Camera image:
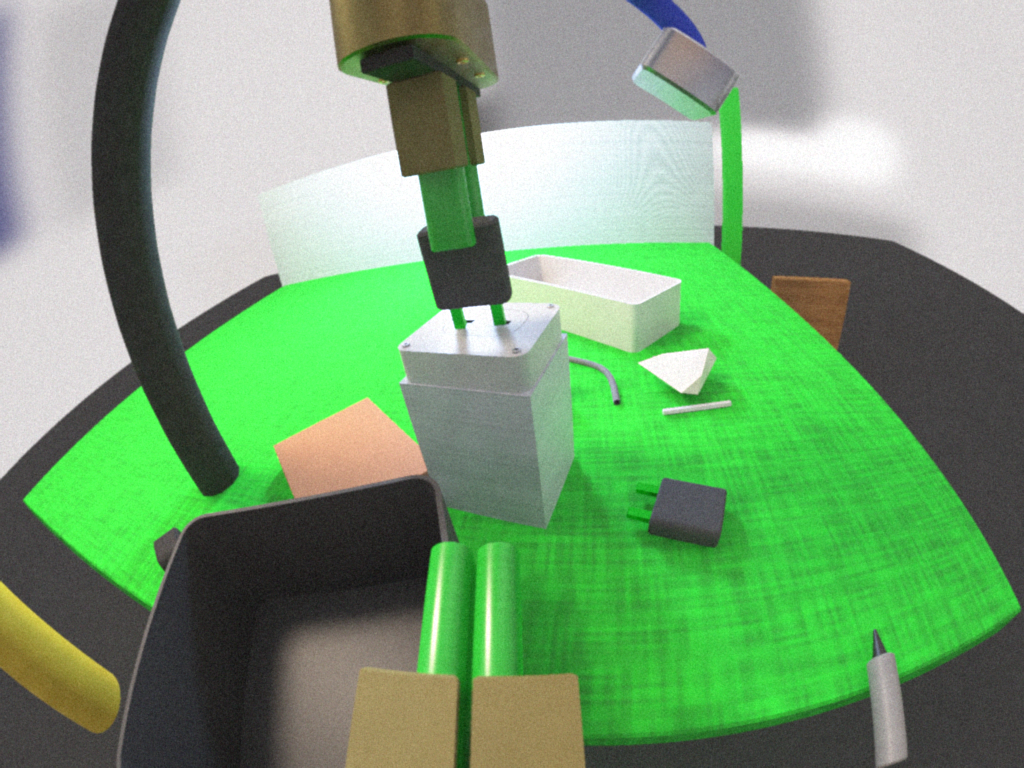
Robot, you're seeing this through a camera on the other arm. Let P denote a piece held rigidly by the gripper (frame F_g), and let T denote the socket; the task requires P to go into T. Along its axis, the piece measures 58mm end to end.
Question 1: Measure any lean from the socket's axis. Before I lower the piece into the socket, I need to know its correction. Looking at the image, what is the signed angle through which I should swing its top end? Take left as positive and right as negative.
-3°

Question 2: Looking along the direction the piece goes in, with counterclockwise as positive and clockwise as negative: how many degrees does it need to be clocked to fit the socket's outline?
-14°

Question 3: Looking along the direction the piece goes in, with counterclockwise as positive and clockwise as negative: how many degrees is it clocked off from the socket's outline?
14°

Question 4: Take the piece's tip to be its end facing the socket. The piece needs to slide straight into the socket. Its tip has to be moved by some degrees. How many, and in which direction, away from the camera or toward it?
6 degrees, toward the camera.

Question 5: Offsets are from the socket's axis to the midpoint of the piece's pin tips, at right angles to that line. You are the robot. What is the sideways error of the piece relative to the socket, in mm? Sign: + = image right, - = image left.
-3.0 mm

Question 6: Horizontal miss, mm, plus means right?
-3.0 mm

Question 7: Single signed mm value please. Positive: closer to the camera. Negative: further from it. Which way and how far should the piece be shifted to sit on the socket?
-6.5
